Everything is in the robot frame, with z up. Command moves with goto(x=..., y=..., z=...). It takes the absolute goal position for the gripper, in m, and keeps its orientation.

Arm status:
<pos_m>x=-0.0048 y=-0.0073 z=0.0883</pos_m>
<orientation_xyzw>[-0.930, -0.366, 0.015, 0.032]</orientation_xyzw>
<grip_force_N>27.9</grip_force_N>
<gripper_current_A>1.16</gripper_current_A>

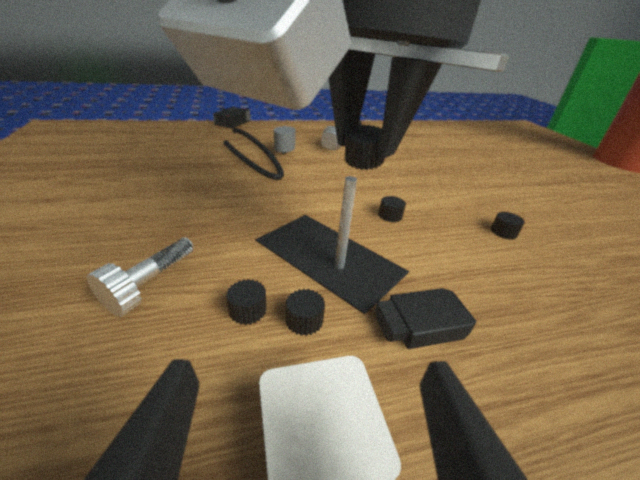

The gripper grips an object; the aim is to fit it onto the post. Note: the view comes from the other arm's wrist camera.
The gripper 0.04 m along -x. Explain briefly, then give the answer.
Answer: Now at x=-0.0048 y=-0.0073 z=0.0883
Move by x=-0.0400 y=0.0000 z=0.0000
x: -0.0048 - 0.0400 = -0.0448
y: -0.0073 + 0.0000 = -0.0073
z: 0.0883 + 0.0000 = 0.0883
Final answer: goto(x=-0.0448, y=-0.0073, z=0.0883)

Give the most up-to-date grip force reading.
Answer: 27.9 N
